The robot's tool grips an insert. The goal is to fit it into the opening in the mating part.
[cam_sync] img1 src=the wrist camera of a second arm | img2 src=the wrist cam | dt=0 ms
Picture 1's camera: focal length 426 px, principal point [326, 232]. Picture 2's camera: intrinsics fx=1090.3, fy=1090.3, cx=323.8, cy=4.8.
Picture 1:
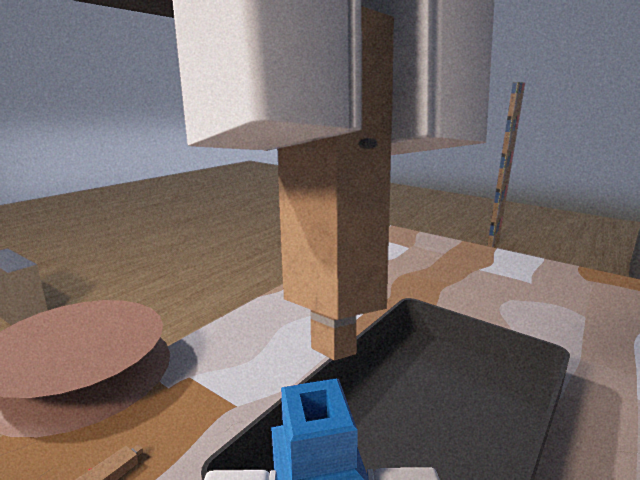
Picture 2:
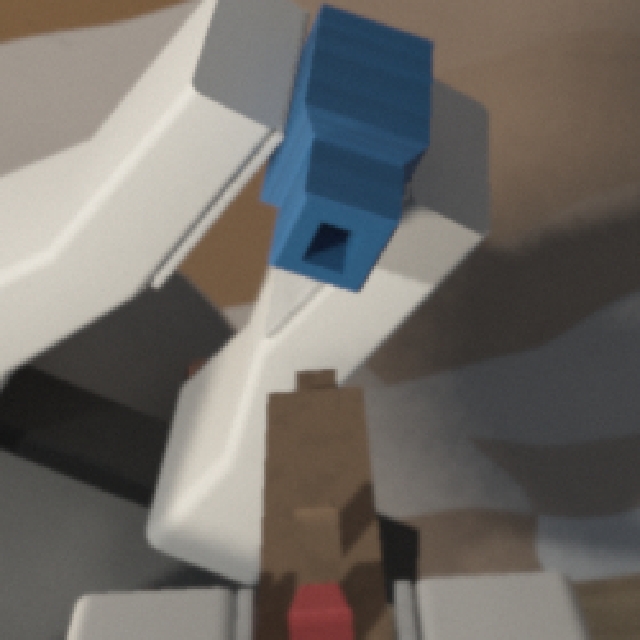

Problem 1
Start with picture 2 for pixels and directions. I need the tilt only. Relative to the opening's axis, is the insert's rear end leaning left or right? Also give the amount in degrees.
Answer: Right, 7°
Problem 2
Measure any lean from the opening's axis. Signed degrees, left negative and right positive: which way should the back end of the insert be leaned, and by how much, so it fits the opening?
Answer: -7°
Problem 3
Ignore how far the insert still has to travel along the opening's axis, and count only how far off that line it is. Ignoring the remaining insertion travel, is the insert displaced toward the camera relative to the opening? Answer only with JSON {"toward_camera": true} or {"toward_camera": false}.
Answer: {"toward_camera": false}
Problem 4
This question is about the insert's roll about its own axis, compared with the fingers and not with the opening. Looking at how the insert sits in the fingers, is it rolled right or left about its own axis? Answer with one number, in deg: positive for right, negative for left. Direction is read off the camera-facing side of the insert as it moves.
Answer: -2
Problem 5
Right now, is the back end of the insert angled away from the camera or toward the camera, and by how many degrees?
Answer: Toward the camera, 14 degrees
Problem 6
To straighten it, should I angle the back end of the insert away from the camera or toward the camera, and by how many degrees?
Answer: Away from the camera, 14 degrees
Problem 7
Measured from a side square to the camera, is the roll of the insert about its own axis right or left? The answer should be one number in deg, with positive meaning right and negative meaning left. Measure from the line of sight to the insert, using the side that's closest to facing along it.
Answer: -2
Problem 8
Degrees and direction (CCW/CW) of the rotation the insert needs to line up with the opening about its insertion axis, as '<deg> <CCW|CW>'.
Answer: 23 CW
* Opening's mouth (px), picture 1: [316, 404]
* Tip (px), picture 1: [333, 351]
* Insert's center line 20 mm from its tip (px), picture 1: [331, 163]
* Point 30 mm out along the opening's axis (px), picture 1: [311, 161]
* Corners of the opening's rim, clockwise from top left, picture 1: [299, 393], [326, 389], [335, 416], [305, 421]
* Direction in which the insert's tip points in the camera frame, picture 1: [0.01, 1.00, 0.08]
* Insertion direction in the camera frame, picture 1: [0.01, 0.94, 0.34]
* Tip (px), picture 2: [317, 391]
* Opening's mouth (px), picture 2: [332, 248]
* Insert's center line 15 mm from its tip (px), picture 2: [324, 572]
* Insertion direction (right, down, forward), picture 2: [0.10, -0.58, 0.81]
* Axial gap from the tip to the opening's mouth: 10.1 mm
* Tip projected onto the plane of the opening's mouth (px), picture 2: [331, 281]
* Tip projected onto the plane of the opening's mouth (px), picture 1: [333, 425]
